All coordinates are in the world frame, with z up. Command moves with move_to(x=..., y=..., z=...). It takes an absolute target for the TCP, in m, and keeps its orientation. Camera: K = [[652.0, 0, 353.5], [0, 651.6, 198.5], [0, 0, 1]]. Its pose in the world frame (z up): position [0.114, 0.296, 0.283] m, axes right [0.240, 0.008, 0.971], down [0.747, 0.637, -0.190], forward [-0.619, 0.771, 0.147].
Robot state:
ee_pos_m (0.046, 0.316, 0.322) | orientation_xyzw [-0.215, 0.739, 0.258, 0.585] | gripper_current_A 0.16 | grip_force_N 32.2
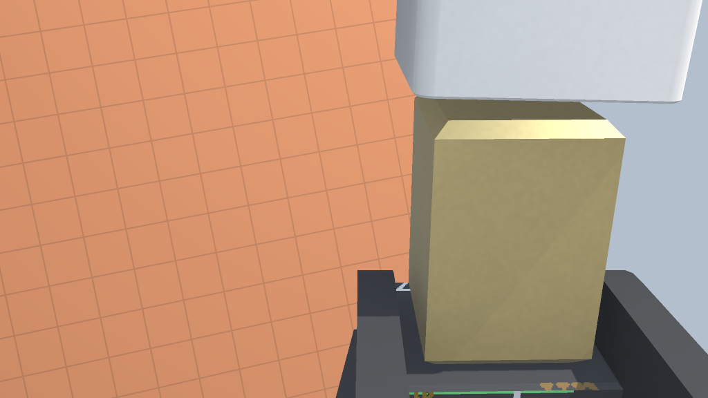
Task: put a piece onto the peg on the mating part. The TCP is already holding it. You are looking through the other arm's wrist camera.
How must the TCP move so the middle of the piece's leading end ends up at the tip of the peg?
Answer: move_to(x=0.047, y=0.319, z=0.321)
